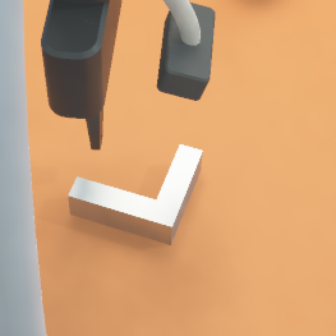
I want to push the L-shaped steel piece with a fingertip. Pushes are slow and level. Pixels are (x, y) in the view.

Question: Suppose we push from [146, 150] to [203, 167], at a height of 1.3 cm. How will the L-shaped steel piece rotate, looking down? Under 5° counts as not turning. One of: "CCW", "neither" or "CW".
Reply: CW
